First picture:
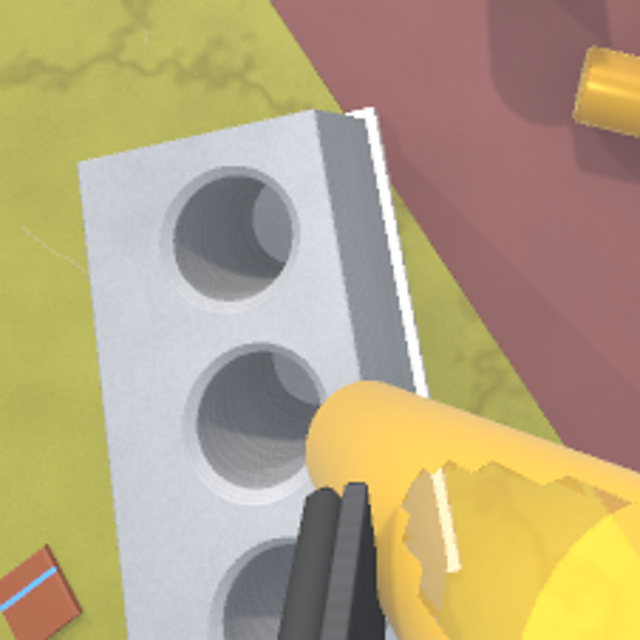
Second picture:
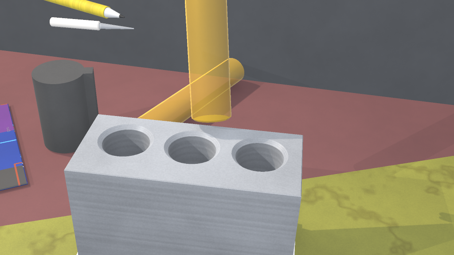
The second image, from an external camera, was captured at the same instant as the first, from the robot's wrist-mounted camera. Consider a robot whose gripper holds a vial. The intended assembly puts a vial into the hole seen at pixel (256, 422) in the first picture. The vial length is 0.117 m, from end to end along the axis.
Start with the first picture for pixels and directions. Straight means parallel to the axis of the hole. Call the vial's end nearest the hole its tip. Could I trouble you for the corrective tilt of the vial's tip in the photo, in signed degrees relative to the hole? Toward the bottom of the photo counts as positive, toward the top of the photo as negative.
-11°

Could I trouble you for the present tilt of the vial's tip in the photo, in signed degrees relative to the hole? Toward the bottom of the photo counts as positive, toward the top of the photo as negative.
+11°

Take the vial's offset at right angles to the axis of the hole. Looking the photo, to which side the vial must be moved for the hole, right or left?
Left

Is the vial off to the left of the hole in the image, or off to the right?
It's off to the right.

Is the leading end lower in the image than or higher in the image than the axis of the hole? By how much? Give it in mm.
Lower, 2 mm

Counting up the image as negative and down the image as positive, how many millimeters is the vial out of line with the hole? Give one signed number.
+2 mm
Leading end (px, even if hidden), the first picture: (363, 444)
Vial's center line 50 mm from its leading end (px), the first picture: (422, 494)
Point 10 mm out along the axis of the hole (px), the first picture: (238, 441)
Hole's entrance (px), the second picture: (192, 146)
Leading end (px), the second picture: (211, 118)
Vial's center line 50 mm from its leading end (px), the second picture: (206, 20)
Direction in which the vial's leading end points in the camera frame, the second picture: [0.04, 0.97, 0.23]
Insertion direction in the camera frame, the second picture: [-0.03, 0.83, 0.56]
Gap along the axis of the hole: 5 mm
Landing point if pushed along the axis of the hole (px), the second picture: (211, 125)
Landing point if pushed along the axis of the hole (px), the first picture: (367, 435)
